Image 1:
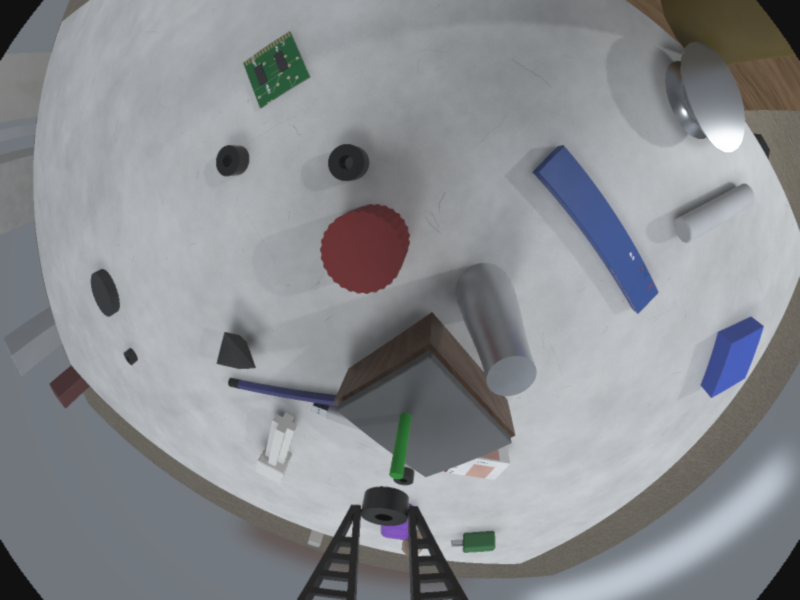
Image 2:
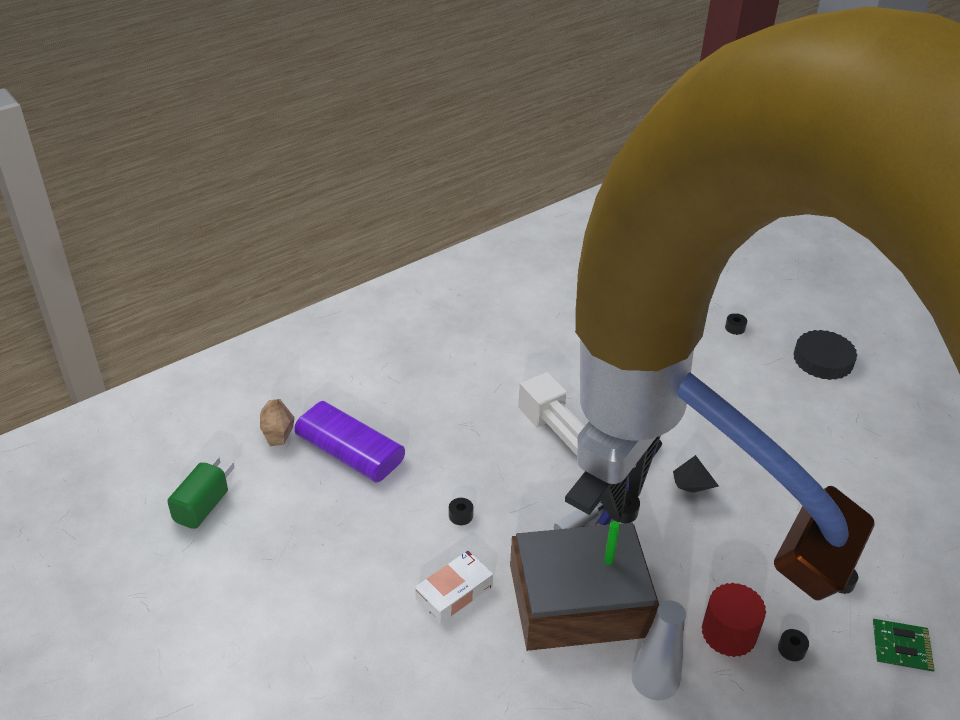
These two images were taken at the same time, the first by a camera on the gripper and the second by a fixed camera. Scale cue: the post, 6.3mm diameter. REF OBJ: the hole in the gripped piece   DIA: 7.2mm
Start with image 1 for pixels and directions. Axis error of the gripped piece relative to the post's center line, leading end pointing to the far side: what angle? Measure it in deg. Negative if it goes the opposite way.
2
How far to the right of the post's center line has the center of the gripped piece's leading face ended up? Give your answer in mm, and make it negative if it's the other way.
-2
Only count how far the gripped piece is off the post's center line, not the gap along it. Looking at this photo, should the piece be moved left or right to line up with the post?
It should be moved right.
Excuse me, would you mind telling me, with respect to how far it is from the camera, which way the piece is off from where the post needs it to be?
Too near the camera
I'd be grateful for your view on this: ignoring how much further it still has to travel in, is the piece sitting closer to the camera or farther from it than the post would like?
closer
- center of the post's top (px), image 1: [395, 476]
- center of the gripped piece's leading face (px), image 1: [386, 496]
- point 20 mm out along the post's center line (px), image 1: [389, 514]
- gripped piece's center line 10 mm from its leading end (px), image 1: [383, 517]
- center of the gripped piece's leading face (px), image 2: [623, 511]
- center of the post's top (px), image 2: [614, 524]
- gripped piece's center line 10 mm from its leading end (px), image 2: [625, 502]
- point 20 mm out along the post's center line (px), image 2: [618, 504]
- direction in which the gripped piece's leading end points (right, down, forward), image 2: [-0.02, 0.71, 0.70]
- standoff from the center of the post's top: 13 mm
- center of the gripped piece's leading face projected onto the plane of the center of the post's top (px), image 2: [621, 525]
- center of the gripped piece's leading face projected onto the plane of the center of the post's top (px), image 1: [391, 471]
